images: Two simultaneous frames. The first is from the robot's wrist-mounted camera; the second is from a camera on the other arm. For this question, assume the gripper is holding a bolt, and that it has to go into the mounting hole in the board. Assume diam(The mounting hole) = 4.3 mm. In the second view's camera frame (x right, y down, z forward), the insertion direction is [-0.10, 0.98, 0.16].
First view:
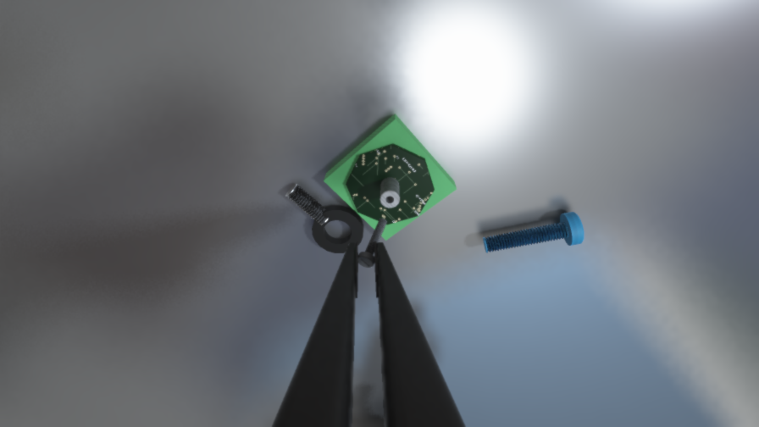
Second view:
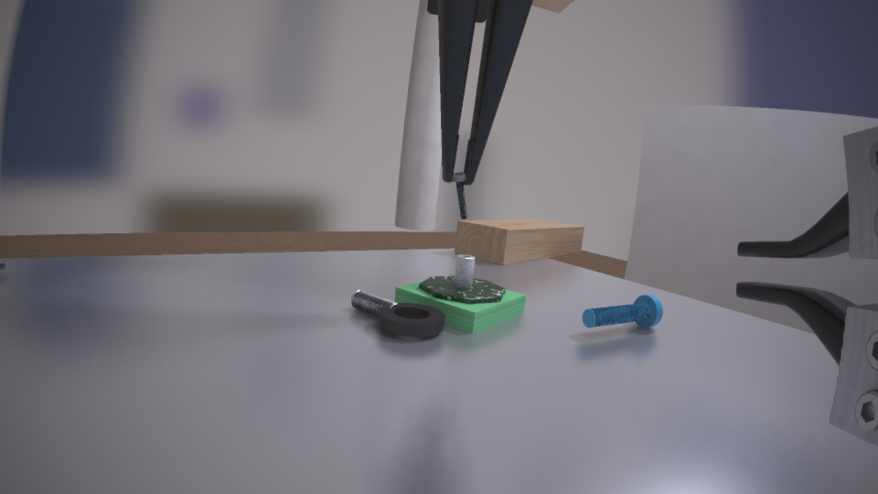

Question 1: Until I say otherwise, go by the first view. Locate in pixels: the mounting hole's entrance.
(389, 199)

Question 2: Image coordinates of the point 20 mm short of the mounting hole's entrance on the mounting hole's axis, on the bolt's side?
(389, 219)

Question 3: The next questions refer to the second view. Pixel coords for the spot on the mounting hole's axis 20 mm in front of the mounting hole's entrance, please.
(469, 219)

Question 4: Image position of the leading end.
(464, 218)

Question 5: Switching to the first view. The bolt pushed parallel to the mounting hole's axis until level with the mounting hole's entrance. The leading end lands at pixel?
(383, 200)

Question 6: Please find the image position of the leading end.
(383, 221)

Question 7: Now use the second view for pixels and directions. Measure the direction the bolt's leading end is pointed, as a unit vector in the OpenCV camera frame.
[0.15, 0.87, 0.47]

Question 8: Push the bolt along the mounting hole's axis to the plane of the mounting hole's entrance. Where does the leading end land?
(460, 256)

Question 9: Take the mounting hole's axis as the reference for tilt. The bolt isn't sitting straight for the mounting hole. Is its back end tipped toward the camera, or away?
Toward

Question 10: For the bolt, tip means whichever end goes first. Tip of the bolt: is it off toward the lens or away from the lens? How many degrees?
Away from the lens, 20°

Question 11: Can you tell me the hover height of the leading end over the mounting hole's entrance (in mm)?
20.7

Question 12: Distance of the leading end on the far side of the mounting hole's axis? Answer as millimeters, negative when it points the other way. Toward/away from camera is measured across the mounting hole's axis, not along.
-1.0

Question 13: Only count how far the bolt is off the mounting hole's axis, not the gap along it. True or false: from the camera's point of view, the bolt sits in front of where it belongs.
True

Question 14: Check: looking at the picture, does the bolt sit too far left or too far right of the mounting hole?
Too far left

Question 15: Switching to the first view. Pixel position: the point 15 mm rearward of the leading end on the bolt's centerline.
(372, 245)

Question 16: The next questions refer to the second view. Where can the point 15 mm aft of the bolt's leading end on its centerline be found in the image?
(460, 192)

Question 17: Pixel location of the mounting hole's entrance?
(466, 256)
